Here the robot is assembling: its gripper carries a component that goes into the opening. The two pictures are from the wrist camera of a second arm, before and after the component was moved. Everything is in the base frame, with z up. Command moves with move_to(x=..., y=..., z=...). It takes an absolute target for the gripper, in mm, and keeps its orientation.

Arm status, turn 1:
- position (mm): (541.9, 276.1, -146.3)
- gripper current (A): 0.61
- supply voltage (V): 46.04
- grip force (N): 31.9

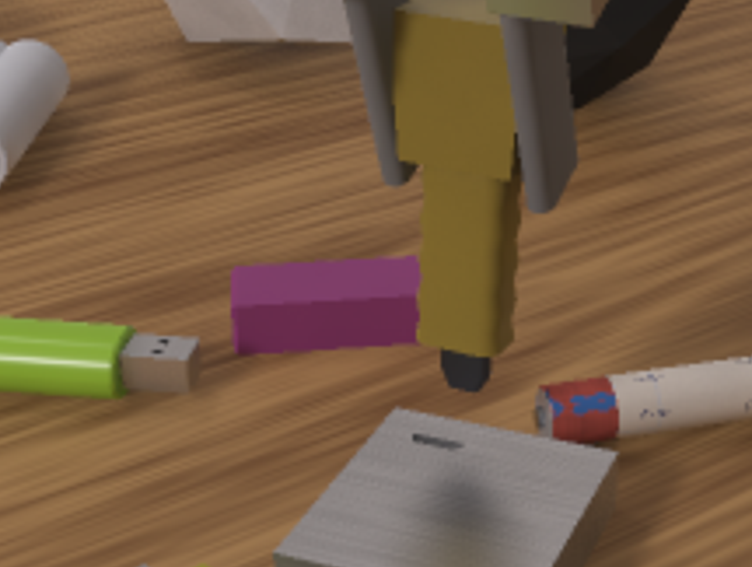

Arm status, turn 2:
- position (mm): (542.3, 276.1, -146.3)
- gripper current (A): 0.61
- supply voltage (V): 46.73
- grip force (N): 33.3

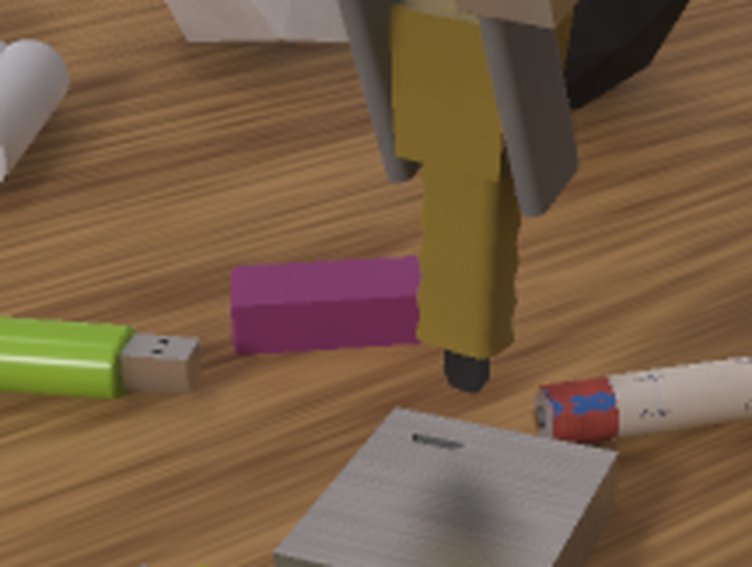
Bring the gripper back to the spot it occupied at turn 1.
move_to(x=541.9, y=276.1, z=-146.3)
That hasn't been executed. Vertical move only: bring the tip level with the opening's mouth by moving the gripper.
move_to(x=542.3, y=276.1, z=-154.1)
